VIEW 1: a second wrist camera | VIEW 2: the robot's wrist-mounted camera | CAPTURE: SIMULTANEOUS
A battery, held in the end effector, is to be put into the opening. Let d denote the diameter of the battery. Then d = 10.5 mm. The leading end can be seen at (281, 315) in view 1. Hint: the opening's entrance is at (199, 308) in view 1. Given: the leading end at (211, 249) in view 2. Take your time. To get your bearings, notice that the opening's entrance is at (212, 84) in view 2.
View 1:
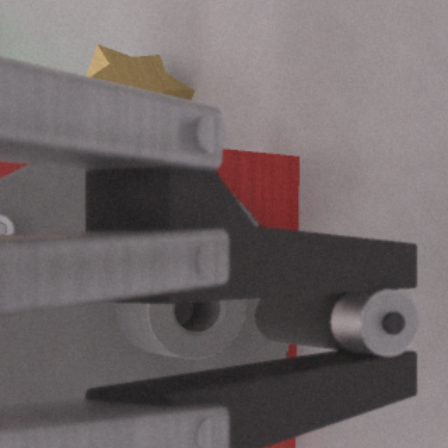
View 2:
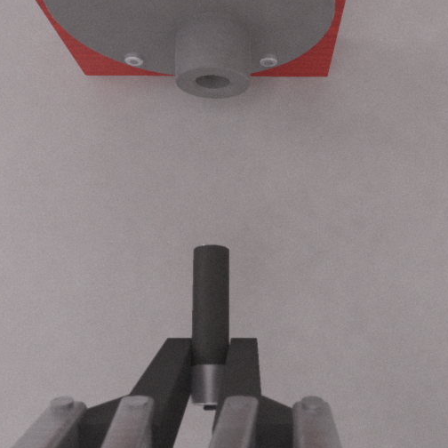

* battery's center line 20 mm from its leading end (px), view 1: (325, 318)
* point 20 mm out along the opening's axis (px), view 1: (239, 312)
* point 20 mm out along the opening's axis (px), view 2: (211, 143)
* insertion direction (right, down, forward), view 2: [0.00, -0.98, 0.17]
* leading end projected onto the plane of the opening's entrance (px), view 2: (214, 70)
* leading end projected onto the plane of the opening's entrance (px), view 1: (158, 304)
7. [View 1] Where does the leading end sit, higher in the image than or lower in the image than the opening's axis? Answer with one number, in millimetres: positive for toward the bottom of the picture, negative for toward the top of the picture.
0
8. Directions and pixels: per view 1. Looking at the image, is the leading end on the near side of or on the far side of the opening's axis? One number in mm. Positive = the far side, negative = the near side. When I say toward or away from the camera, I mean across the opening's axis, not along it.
-10
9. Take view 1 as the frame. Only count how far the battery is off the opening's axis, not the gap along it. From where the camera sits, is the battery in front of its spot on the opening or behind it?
in front
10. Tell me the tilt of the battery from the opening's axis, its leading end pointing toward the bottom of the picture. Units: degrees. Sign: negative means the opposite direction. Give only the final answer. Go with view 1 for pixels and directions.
0
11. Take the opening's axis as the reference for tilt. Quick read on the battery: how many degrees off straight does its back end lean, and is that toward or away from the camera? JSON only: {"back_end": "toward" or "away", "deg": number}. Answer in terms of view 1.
{"back_end": "toward", "deg": 7}
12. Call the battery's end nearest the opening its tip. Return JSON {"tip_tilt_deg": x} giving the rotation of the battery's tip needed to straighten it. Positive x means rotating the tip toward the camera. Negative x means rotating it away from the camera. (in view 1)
{"tip_tilt_deg": 7}
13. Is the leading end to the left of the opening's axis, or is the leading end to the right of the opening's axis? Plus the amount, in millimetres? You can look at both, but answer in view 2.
1 mm right
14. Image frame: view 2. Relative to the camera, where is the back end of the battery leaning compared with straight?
Toward the camera
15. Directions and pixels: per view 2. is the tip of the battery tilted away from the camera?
yes
